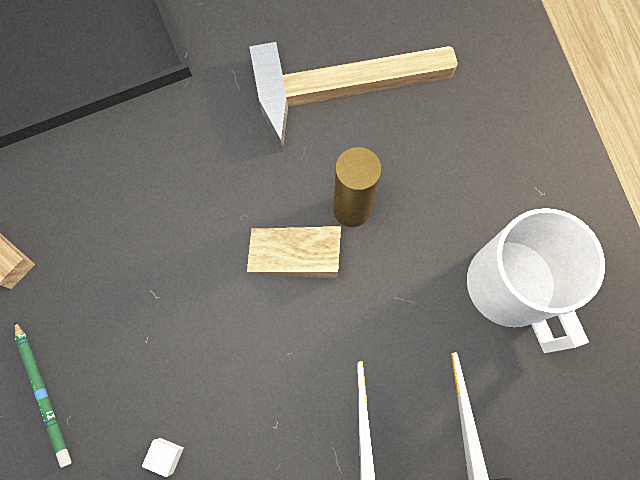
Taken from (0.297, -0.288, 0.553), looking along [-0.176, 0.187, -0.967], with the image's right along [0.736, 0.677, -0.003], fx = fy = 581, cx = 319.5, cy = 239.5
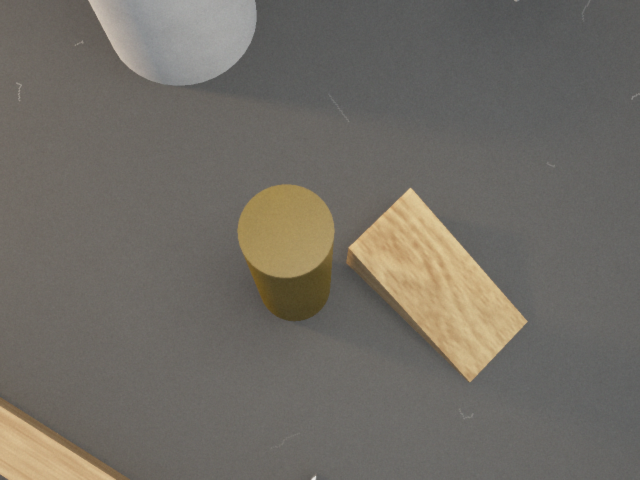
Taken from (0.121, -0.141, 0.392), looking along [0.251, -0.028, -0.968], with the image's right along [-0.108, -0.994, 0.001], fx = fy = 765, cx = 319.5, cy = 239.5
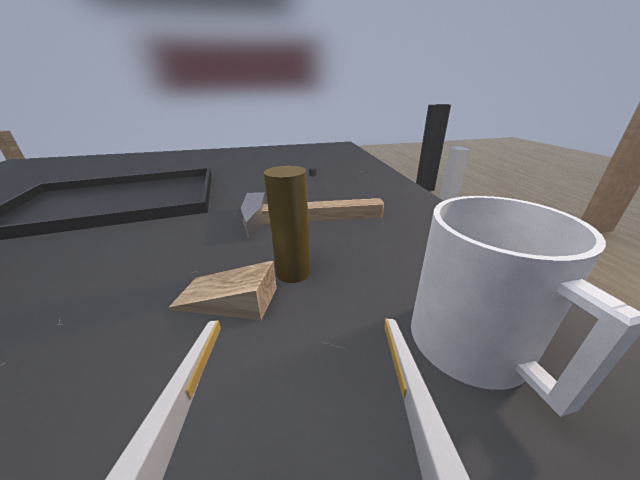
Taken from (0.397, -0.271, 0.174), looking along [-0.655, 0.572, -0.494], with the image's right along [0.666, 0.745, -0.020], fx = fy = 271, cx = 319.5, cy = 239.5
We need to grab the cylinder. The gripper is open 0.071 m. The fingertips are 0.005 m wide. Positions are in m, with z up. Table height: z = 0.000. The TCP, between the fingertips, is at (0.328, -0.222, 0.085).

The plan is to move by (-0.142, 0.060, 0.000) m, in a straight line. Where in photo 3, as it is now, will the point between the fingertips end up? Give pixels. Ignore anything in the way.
(255, 200)

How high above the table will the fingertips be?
0.085 m

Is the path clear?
No.
